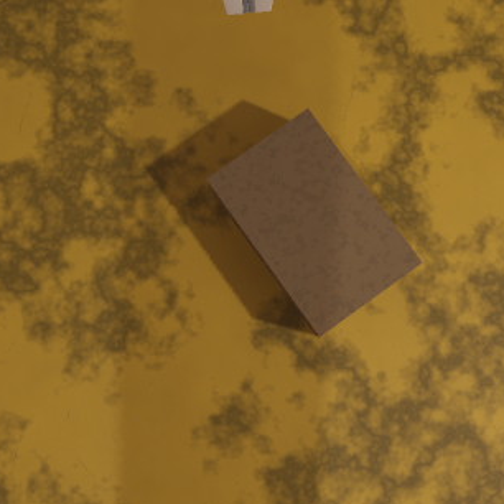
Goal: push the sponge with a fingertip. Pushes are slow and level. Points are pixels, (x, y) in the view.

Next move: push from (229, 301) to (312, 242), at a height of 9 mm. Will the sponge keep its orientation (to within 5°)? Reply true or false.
false
